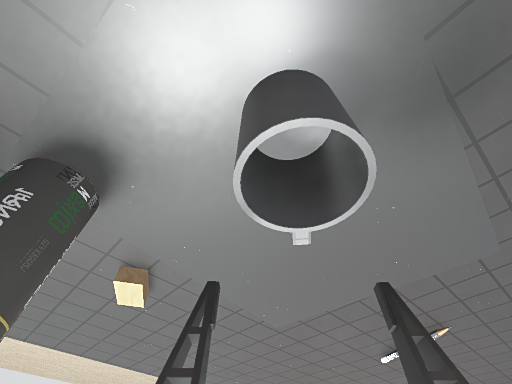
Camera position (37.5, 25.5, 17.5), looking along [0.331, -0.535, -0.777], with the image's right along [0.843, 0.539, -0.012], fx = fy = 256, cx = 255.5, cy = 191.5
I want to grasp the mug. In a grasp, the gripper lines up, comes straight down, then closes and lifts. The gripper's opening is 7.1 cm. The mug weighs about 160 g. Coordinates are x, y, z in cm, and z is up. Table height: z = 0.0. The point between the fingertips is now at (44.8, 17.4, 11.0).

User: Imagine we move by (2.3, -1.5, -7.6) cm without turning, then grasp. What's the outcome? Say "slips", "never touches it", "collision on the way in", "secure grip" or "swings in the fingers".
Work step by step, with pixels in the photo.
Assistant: Open fingertips: (249, 210) and (344, 211)
Their height above the table: 3.4 cm
Way in: clear.
The fingers overlap it by 3.0 cm from their tips.
Width at the pads: 1.2 cm
Once gripped, the pads press on it about 5° from head-on.
Weight: about 160 g
Center of mass: (294, 151), 5.1 cm horizontally from the middle of where it's gripped
The pads can hold that.
Answer: secure grip
